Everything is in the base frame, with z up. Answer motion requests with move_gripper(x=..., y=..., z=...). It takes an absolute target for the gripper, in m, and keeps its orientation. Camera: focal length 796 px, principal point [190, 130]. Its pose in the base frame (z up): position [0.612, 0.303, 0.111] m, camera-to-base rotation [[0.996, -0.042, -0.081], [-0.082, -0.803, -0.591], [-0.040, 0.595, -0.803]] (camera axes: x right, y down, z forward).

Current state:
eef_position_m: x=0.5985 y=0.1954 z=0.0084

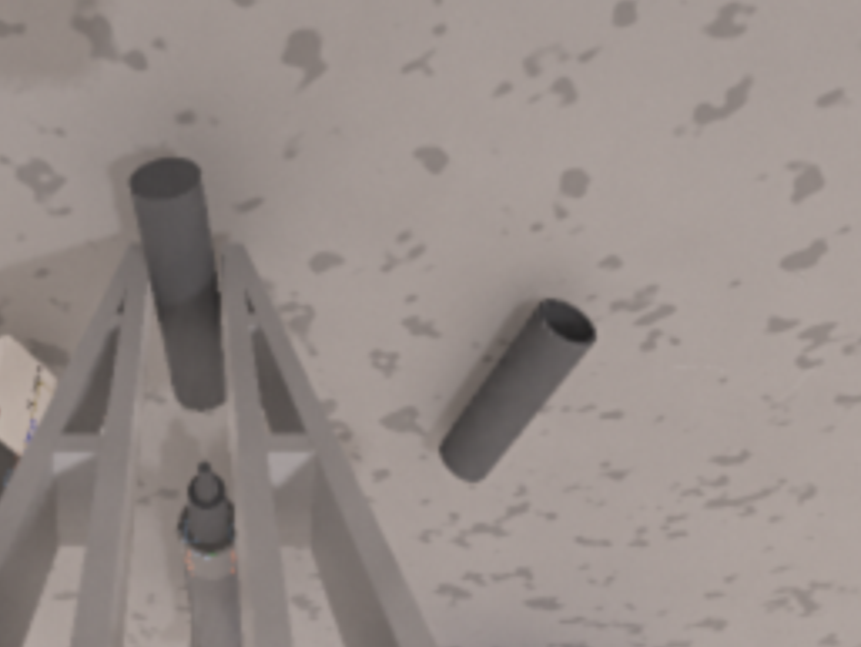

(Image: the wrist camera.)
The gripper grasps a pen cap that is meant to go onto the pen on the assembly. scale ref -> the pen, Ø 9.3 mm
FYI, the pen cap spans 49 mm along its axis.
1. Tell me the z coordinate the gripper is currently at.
0.0084 m
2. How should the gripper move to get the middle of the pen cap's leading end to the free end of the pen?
move_gripper(x=0.5969, y=0.1698, z=0.0096)
